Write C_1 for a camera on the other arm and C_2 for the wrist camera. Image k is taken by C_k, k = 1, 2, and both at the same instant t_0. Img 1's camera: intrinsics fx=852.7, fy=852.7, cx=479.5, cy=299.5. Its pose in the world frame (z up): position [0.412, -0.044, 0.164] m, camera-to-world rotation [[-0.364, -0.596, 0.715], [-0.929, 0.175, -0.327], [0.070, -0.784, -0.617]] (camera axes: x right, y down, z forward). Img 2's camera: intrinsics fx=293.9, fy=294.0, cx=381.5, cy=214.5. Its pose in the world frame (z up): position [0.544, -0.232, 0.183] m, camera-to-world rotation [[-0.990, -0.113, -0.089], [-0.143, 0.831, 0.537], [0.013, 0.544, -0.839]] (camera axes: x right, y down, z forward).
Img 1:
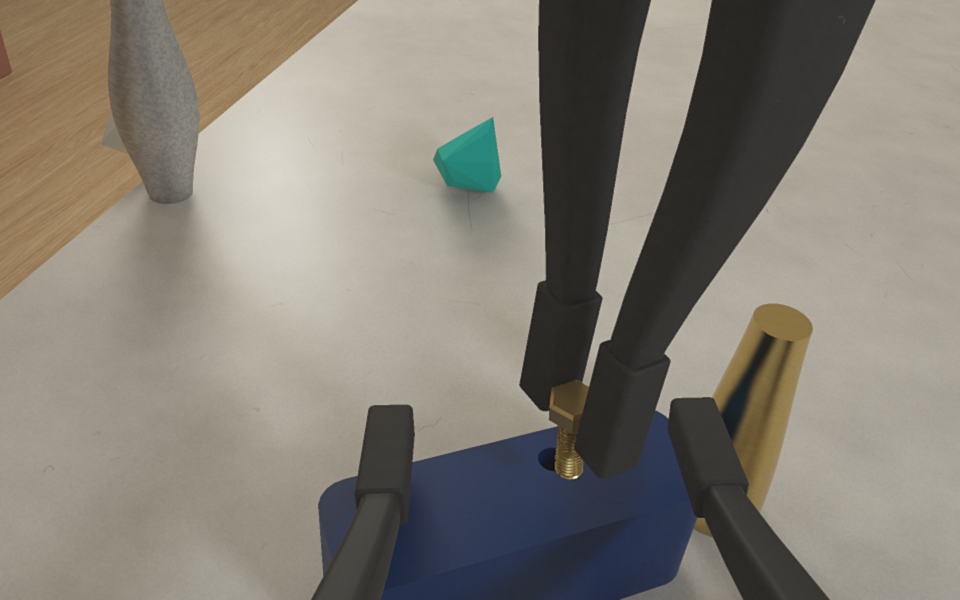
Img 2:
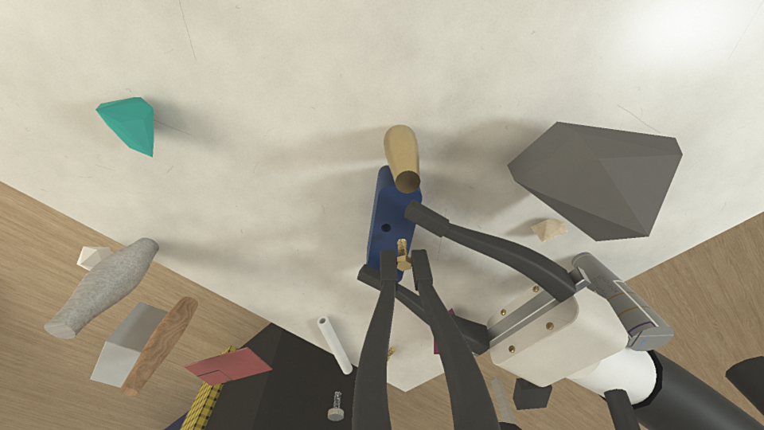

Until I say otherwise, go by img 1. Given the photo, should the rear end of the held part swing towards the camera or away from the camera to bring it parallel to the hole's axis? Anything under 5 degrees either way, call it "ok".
ok

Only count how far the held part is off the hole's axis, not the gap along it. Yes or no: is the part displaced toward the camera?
Yes

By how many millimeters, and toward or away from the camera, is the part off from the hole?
11 mm toward the camera.
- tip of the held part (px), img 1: (568, 468)
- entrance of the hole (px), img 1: (553, 459)
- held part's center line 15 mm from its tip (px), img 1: (573, 420)
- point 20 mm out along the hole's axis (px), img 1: (564, 396)
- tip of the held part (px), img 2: (401, 241)
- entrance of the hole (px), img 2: (386, 227)
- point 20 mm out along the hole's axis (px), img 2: (387, 246)
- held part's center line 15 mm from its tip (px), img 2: (403, 258)
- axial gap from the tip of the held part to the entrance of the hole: 10 mm
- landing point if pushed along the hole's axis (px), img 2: (400, 232)
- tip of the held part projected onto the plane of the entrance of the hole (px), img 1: (562, 499)

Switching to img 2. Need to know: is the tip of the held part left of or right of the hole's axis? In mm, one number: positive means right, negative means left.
+10

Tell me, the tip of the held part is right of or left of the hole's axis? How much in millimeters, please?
10 mm right
